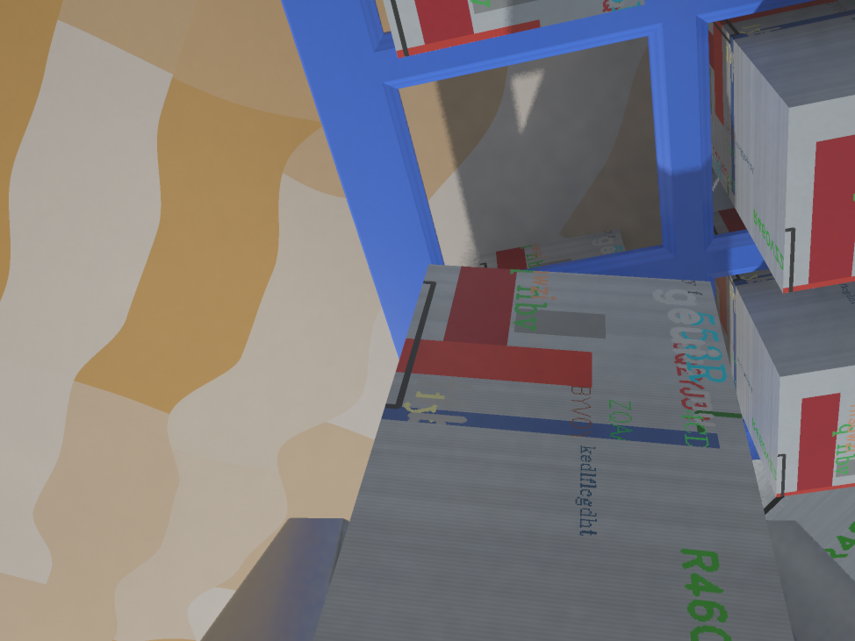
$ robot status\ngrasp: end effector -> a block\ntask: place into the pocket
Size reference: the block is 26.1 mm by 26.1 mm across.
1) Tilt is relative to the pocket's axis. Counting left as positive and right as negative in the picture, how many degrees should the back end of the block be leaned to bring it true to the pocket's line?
-7°
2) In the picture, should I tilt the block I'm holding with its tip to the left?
Yes
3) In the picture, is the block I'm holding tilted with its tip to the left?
No
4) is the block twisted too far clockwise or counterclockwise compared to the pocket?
clockwise
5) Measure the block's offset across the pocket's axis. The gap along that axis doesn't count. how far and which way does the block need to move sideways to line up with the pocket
2.4 mm right
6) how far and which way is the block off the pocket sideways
2.4 mm left
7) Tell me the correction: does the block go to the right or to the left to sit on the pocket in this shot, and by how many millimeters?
To the right, 2.4 millimeters
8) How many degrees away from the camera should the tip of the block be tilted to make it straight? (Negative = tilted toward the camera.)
-5°
